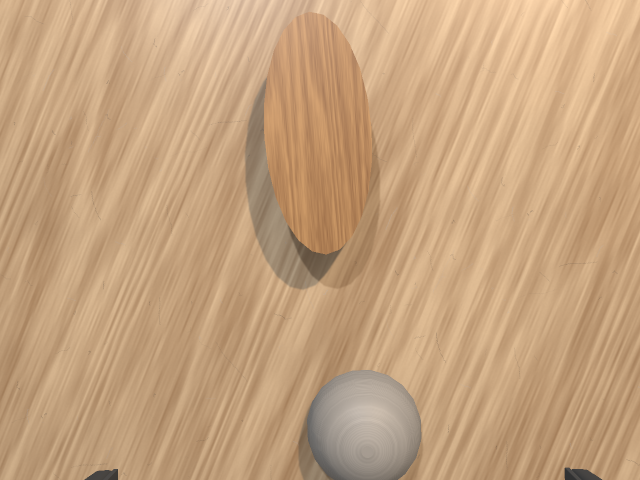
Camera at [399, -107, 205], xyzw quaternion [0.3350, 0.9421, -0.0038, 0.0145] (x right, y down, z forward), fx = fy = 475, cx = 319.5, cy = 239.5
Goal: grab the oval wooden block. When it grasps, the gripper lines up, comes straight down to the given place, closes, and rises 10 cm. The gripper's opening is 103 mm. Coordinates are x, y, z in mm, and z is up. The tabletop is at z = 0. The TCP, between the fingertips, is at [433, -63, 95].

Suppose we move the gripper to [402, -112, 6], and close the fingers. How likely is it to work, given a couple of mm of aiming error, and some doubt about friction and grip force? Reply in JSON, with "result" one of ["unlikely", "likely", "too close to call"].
{"result": "too close to call"}

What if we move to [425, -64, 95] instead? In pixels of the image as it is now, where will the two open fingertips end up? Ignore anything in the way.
[139, 454] and [586, 452]
